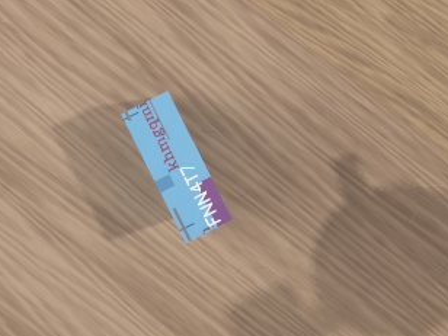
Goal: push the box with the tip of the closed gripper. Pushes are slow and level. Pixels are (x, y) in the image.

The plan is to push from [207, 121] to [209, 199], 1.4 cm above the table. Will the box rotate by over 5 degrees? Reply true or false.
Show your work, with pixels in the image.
In the image, it goes mostly down.
The center of mass is at [173, 160].
The push's line passes right of the center of mass.
Pushing down, right of the center of mass, turns it clockwise.
Answer: true
